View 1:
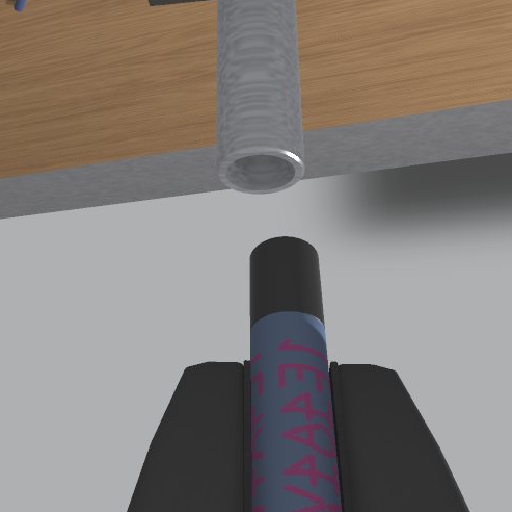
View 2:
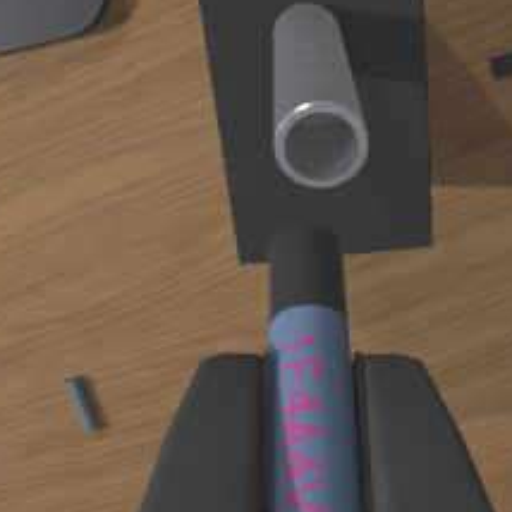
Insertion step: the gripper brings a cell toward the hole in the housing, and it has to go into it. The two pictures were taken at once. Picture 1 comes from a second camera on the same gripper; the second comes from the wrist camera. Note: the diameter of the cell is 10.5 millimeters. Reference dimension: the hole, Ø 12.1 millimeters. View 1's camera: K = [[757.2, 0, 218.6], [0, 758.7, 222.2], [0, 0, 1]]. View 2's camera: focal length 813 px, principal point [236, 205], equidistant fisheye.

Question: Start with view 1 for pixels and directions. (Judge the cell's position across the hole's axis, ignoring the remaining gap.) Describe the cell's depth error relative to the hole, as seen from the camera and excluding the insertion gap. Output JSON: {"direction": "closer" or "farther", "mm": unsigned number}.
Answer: {"direction": "closer", "mm": 7.0}
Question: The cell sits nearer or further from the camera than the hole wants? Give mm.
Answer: Nearer, 7.0 mm.
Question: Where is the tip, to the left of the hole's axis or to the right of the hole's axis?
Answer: Right
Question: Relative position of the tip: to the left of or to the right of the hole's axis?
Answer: Right
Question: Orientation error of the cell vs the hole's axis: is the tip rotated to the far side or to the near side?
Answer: Far side
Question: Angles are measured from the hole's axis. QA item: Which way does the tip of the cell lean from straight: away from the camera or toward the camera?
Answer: The tip leans 17° away from the camera.
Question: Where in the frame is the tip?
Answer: [283, 258]
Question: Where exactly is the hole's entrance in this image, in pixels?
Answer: [260, 173]
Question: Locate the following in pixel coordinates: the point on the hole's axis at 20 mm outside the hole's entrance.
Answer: [262, 280]
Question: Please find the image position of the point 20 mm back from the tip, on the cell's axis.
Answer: [289, 369]
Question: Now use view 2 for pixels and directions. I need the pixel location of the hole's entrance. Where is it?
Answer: [321, 146]
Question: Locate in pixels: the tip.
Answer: [305, 248]
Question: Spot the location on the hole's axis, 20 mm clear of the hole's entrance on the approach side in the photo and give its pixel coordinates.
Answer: [329, 206]
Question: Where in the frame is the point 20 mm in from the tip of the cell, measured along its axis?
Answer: [310, 365]
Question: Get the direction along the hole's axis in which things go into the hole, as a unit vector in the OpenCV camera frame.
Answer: [0.04, -0.48, 0.88]
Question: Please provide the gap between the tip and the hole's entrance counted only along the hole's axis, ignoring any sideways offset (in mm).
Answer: 19.4
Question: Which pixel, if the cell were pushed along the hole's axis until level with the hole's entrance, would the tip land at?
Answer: [301, 186]
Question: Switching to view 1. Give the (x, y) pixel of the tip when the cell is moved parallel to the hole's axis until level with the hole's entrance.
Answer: [279, 150]
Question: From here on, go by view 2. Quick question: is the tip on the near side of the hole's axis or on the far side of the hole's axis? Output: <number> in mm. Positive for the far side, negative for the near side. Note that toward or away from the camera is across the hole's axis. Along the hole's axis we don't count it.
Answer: 6.8
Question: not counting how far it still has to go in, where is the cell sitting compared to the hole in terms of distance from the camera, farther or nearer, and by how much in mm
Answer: farther, 6.8 mm
